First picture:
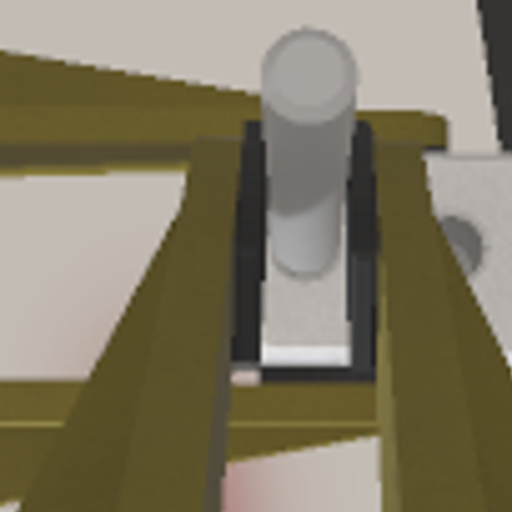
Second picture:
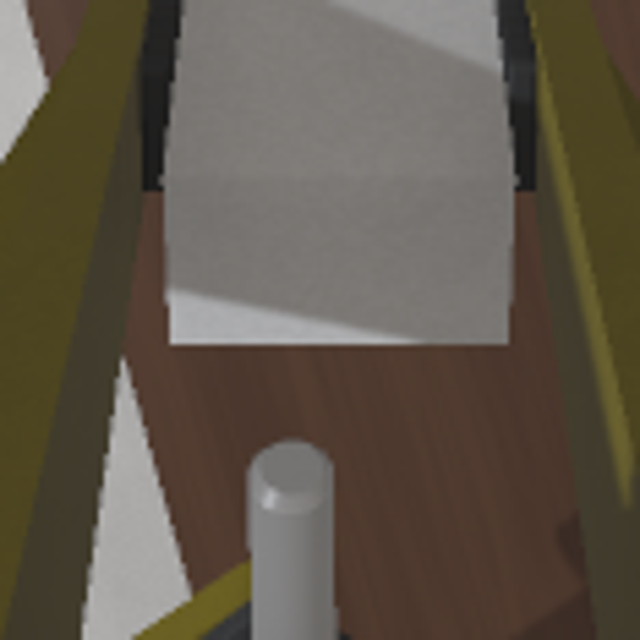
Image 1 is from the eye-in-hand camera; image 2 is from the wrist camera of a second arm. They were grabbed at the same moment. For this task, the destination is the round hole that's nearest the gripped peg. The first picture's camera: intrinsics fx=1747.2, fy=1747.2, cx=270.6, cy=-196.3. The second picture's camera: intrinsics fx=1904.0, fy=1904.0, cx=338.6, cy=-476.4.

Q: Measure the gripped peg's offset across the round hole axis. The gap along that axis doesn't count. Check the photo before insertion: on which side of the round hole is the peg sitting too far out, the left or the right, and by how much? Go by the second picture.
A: The left, 5 mm

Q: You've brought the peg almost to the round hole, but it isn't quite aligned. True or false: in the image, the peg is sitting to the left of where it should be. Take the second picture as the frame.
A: True
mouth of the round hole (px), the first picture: (305, 243)
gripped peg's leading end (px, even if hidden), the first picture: (306, 240)
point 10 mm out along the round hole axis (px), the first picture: (305, 226)
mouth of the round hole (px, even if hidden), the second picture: (347, 236)
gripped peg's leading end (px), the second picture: (291, 467)
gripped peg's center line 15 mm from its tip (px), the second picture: (293, 590)
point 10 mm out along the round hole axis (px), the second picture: (347, 330)
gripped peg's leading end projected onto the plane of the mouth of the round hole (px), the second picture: (288, 235)
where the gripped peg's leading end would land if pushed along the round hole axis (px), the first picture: (305, 283)
